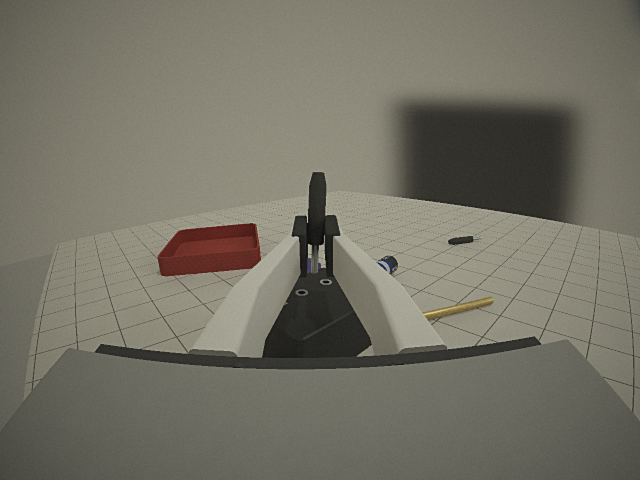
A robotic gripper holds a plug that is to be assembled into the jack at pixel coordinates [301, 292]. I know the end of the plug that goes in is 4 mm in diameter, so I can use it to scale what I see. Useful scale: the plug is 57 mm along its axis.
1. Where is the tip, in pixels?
x=314, y=272
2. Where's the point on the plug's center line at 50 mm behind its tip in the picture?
x=317, y=184
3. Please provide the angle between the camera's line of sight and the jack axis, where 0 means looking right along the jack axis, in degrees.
61 degrees
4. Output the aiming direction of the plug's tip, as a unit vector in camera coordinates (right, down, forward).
[-0.04, 0.95, 0.31]
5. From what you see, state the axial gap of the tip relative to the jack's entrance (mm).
14 mm
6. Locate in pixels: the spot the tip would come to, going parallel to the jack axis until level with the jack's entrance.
x=313, y=294
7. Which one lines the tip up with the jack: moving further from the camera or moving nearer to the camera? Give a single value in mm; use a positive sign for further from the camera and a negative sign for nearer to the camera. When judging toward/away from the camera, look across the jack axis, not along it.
2
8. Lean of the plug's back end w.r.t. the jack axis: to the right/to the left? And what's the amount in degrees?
right, 1 degree
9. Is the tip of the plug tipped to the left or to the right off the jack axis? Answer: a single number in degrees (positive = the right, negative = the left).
-1
